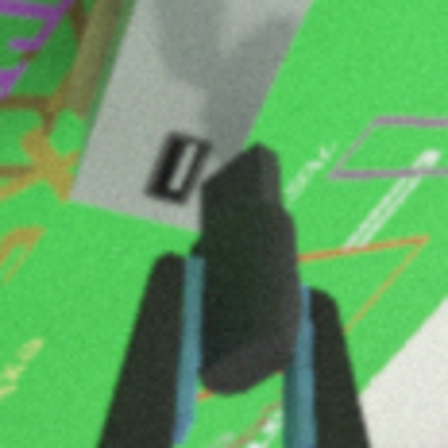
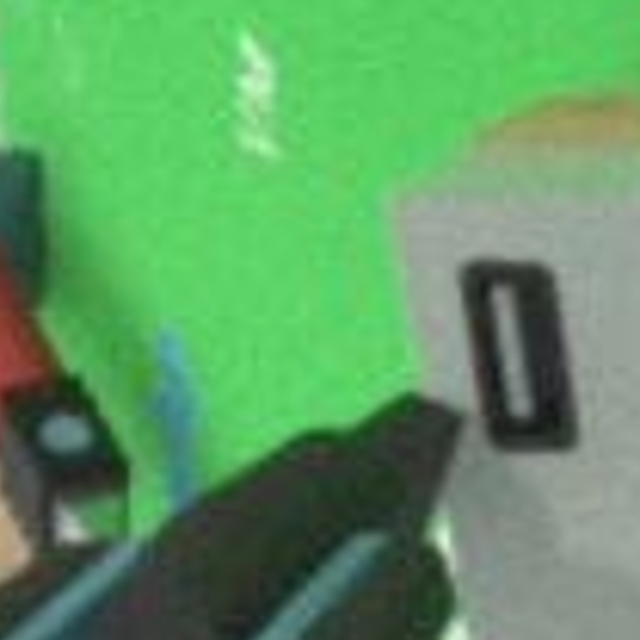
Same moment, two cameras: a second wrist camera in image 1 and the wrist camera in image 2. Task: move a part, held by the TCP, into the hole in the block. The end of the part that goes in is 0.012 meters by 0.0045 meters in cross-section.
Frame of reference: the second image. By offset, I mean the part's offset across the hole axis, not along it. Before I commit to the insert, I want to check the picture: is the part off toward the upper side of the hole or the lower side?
It's off toward the lower side in the picture.
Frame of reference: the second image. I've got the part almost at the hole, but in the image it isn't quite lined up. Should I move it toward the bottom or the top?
top
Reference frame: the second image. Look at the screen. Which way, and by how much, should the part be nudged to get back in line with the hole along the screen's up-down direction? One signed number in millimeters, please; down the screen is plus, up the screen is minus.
-7.0 mm
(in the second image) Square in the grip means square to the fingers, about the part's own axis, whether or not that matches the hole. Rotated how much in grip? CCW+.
-26°
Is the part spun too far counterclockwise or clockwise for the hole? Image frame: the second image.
Clockwise
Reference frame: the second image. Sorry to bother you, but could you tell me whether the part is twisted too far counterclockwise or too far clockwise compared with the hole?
Clockwise
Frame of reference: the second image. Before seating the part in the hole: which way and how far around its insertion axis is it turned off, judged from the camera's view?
clockwise 26°
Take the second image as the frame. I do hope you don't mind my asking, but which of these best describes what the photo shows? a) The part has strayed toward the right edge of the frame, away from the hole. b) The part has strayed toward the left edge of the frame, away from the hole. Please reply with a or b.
b
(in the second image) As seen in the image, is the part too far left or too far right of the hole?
Too far left
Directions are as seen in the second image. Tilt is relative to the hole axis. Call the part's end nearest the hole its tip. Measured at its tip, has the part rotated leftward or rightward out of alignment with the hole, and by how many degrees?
Rightward, 4°
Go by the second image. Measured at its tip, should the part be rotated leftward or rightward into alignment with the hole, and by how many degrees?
Leftward, 4°
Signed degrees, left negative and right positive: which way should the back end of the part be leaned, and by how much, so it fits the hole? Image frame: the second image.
+4°
